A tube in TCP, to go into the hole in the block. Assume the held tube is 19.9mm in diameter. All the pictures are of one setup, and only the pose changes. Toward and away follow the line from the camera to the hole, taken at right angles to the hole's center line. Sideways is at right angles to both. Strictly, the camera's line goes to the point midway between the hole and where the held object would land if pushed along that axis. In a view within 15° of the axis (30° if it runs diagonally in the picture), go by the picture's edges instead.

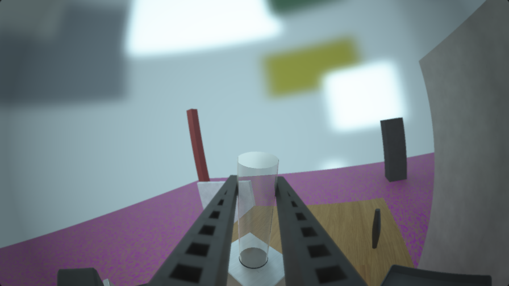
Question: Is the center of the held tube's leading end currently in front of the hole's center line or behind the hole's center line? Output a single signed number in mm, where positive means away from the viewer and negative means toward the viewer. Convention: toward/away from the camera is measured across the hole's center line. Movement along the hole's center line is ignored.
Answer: 0.0

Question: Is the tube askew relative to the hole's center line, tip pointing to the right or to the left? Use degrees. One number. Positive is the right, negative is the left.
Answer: 0

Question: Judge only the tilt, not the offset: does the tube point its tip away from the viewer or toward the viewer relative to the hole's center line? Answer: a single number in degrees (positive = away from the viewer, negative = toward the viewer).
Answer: 3

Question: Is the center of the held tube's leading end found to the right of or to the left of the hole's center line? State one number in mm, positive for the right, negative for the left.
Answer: 0.0
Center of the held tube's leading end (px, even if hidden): [253, 257]
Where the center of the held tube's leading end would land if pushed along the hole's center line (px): [253, 257]

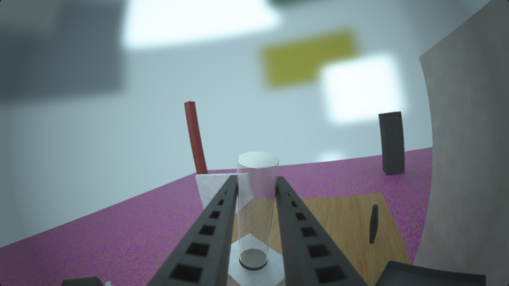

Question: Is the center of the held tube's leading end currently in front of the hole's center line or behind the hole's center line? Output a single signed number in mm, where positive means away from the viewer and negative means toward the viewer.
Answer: 0.0

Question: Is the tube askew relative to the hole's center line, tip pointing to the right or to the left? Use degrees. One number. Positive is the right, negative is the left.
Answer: 0

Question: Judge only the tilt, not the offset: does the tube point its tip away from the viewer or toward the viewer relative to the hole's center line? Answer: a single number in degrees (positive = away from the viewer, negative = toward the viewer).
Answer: 0

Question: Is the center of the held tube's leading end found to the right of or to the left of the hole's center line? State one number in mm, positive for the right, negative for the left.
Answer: 0.0
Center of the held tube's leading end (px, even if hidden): [253, 257]
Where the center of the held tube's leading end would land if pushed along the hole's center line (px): [253, 259]

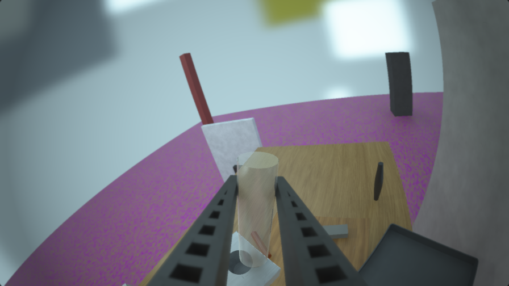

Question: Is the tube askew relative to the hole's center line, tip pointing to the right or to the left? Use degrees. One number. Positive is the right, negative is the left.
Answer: -13

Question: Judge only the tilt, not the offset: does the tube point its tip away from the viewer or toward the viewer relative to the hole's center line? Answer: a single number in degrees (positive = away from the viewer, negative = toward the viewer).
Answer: -16

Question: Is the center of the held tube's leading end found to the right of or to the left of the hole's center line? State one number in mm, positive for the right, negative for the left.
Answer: 11.1
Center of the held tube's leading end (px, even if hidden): [253, 257]
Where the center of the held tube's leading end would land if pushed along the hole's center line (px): [254, 260]

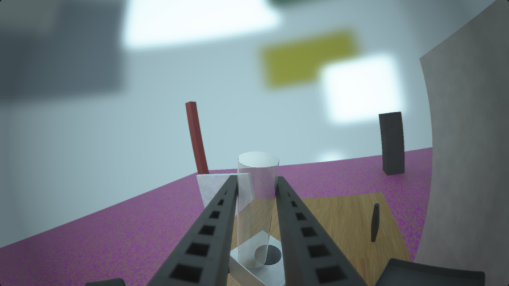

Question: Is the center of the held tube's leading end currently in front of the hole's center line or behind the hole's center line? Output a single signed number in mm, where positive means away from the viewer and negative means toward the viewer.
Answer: -9.2

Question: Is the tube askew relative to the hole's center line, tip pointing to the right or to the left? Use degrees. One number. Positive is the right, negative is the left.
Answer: -1

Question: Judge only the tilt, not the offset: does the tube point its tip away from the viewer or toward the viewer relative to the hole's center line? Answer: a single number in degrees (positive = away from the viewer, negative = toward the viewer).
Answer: -1

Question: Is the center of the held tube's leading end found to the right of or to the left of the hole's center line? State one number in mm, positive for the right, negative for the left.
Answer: -11.4
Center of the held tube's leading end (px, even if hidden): [252, 258]
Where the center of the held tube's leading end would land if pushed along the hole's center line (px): [251, 262]

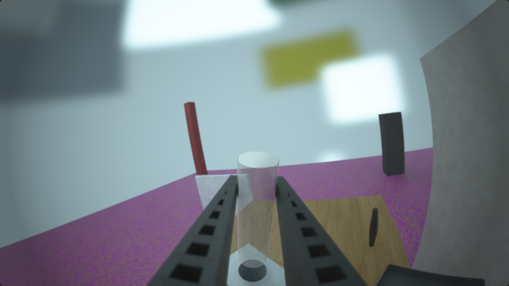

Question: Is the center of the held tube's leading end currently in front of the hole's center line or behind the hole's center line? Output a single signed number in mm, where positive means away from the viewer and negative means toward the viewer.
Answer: 5.0

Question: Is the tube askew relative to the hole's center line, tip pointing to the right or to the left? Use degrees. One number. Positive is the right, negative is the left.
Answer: -1

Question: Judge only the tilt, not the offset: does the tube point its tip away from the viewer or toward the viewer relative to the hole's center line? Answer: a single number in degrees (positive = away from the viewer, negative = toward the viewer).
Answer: 0

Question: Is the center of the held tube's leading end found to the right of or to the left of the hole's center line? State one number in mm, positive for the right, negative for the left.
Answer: -0.4
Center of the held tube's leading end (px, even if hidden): [252, 257]
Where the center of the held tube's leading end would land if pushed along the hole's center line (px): [252, 264]

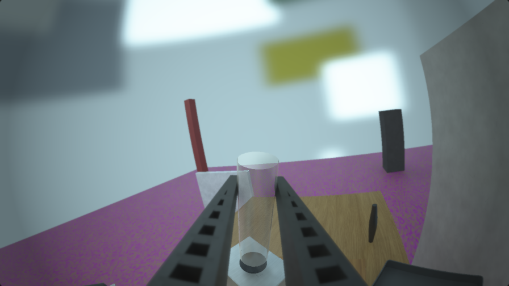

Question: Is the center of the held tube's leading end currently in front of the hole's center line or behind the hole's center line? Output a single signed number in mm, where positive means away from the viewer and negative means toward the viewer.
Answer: 0.0

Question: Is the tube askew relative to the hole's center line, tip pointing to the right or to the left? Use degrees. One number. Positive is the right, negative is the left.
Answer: 0

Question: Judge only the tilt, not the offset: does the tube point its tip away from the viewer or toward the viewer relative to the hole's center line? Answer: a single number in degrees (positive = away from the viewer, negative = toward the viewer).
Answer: 0

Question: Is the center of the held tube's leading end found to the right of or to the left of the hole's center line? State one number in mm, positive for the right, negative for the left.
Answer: 0.2
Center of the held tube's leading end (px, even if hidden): [253, 256]
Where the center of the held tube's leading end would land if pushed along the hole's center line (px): [253, 262]
